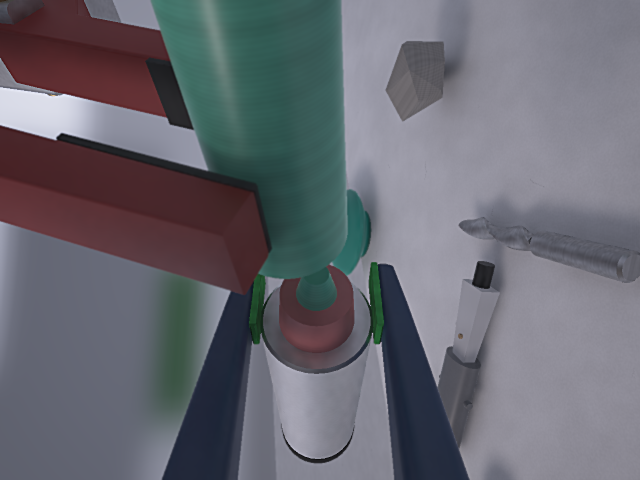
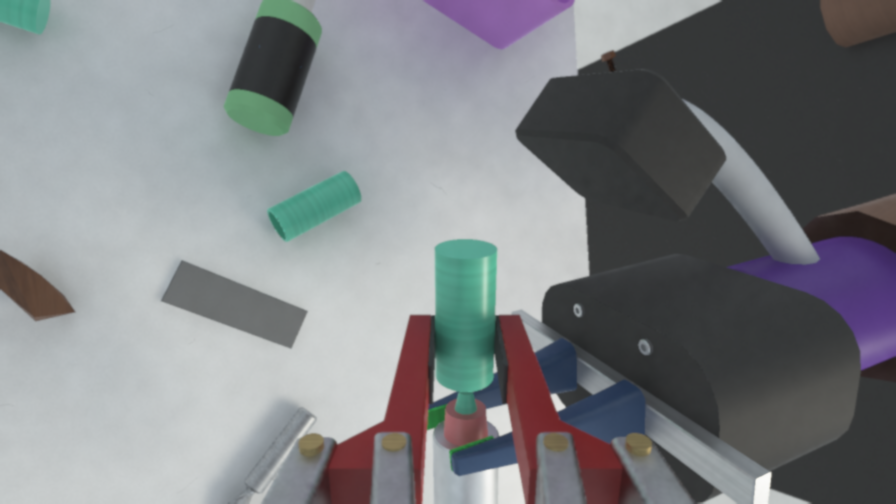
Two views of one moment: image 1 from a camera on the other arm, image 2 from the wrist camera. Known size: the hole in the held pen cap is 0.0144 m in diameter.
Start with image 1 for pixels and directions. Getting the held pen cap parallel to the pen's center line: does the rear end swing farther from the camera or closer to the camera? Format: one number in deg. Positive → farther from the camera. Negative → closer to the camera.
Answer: -1
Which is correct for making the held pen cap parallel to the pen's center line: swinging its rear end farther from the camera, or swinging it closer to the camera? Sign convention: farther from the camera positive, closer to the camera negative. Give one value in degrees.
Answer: -1
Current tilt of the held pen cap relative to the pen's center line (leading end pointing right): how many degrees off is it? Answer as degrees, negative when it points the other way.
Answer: +4
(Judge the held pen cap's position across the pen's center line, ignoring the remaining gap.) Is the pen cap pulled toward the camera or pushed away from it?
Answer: pushed
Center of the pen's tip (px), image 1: [316, 273]
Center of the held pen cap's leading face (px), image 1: [290, 232]
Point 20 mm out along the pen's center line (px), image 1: [315, 185]
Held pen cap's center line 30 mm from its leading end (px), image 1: [256, 39]
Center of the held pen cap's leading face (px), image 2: [464, 376]
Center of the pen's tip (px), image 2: [465, 391]
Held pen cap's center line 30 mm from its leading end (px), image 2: [465, 282]
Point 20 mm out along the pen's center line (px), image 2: [466, 331]
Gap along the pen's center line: 8 mm
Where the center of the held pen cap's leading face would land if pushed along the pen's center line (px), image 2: [464, 399]
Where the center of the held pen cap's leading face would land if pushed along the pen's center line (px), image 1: [292, 262]
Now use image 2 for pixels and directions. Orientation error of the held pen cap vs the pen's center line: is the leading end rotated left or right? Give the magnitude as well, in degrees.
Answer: Left, 1 degree
